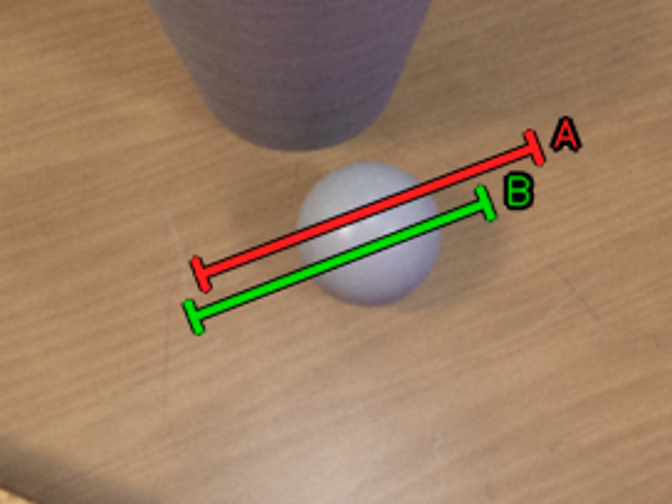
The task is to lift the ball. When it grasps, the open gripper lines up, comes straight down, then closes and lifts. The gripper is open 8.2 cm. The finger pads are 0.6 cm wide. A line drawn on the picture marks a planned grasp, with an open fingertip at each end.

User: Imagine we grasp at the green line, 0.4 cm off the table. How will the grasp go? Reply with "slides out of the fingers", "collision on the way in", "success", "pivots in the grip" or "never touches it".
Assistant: success
